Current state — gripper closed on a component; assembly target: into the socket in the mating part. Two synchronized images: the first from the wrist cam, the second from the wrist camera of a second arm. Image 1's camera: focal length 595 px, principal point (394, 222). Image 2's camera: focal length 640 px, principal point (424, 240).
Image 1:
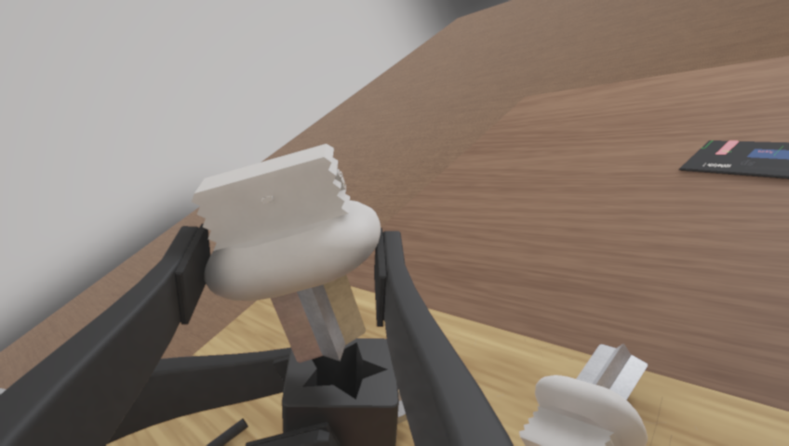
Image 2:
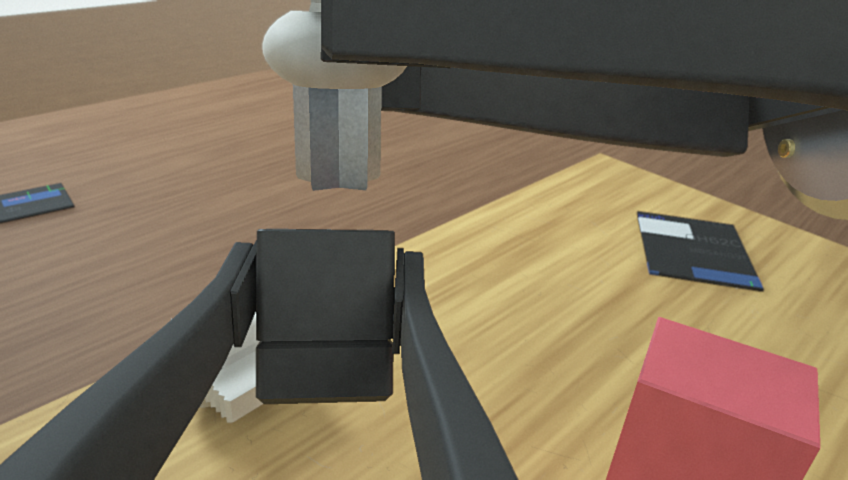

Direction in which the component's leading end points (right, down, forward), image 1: [0.26, 0.87, 0.41]

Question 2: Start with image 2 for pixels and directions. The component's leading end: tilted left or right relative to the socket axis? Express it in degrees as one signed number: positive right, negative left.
1

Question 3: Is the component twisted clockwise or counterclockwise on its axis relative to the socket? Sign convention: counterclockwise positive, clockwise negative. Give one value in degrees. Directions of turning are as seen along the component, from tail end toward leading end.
1

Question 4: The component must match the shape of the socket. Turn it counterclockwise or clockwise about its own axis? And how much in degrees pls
1° clockwise
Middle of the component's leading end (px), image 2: (338, 181)
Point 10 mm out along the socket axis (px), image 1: (342, 339)
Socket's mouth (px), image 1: (342, 368)
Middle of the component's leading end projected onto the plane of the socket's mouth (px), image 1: (329, 374)
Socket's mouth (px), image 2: (327, 229)

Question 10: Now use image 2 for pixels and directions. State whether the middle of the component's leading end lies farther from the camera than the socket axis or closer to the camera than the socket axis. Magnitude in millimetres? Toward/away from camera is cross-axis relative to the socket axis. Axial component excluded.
3 mm closer

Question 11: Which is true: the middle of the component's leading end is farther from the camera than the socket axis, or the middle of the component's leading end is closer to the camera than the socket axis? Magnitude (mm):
3 mm closer

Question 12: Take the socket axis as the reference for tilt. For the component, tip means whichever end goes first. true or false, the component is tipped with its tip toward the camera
false

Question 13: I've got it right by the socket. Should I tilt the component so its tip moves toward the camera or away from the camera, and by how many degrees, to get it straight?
Tip toward the camera, 18°
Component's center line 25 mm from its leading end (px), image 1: (299, 263)
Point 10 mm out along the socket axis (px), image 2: (328, 186)
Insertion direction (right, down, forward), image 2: [-0.01, 1.00, 0.02]
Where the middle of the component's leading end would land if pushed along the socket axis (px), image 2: (338, 229)
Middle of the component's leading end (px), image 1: (329, 342)
